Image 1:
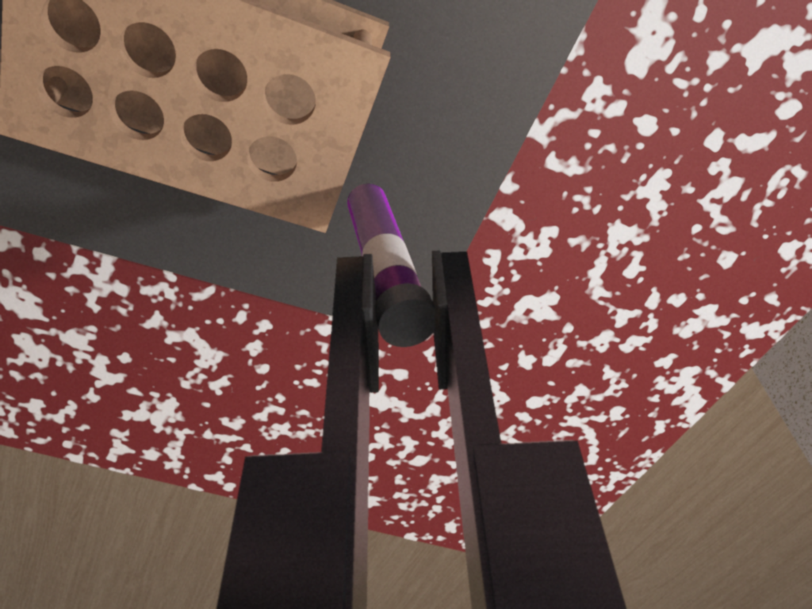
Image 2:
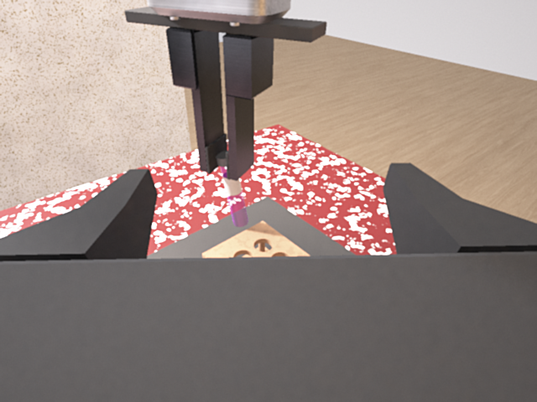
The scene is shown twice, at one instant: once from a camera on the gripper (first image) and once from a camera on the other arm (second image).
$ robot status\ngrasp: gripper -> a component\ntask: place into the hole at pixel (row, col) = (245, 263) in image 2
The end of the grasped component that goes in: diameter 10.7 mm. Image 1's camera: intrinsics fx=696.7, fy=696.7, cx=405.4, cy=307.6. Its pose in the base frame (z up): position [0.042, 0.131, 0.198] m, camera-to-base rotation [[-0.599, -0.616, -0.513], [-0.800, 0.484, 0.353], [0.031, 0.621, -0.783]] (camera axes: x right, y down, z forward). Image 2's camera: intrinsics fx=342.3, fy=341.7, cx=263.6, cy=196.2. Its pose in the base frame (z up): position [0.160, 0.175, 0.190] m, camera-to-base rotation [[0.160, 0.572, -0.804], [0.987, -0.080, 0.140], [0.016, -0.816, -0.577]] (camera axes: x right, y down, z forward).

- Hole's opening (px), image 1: (272, 159)
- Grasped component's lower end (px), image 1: (366, 199)
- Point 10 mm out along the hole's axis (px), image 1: (267, 177)
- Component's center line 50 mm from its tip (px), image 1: (404, 311)
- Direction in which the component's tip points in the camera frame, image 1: [-0.21, -0.60, 0.77]
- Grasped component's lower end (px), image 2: (241, 223)
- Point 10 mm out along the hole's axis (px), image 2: (263, 233)
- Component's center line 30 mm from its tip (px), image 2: (233, 187)
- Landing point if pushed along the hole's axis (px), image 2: (241, 224)
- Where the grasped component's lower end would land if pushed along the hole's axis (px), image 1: (366, 197)
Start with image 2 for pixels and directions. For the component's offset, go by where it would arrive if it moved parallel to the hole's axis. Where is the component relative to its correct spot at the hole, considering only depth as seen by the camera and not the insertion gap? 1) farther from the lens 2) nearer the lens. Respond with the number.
1
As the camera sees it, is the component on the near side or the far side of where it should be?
the far side
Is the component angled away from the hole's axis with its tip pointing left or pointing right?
Right
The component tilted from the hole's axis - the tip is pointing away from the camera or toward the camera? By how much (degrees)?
Toward, 5°
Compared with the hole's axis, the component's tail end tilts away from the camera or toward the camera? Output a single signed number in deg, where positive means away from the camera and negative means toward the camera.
5
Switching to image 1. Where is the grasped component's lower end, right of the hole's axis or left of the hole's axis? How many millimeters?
Right, 25.9 mm
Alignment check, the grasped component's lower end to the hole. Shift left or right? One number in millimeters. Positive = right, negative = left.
-25.9
